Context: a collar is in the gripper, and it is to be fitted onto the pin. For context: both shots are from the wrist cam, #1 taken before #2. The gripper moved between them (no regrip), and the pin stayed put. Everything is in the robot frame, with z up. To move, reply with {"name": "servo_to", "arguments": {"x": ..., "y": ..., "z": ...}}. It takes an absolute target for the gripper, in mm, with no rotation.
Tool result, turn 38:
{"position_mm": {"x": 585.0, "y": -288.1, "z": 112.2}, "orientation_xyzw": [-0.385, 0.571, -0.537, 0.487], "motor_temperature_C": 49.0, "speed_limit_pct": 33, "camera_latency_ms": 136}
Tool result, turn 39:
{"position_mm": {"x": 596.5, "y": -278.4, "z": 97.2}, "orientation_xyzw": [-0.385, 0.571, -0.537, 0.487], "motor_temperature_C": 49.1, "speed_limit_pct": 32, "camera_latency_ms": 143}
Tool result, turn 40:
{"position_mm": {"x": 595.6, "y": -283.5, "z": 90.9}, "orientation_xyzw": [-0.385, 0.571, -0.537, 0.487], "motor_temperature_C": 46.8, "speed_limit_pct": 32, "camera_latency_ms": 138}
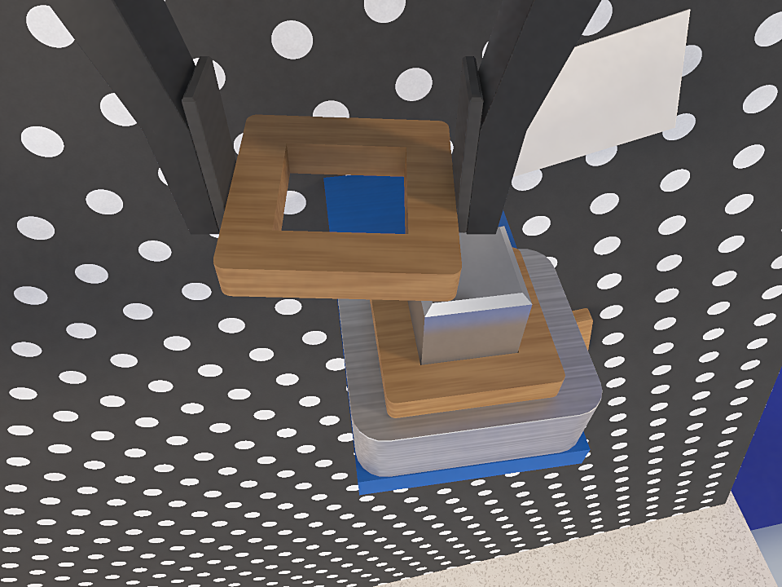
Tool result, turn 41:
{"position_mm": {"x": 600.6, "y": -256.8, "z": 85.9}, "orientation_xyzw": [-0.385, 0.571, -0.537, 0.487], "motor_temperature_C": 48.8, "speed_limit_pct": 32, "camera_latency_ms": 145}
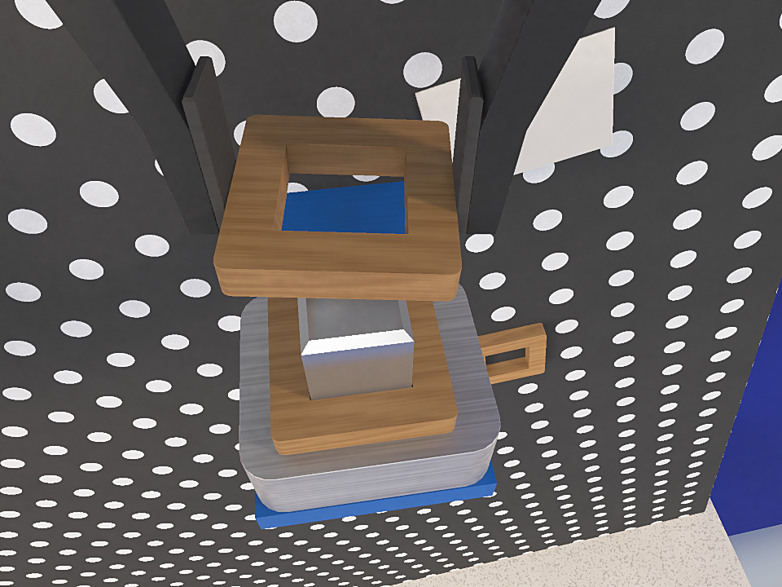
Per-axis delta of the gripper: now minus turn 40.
{"x": 5.0, "y": 26.7, "z": -5.0}
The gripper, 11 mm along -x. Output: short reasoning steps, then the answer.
Now at {"x": 600.6, "y": -256.8, "z": 85.9}
Move by {"x": -11.0, "y": 0.0, "z": 0.0}
x: 600.6 - 11.0 = 589.6
y: -256.8 + 0.0 = -256.8
z: 85.9 + 0.0 = 85.9
Final answer: {"name": "servo_to", "arguments": {"x": 589.6, "y": -256.8, "z": 85.9}}
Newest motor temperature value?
48.8 C
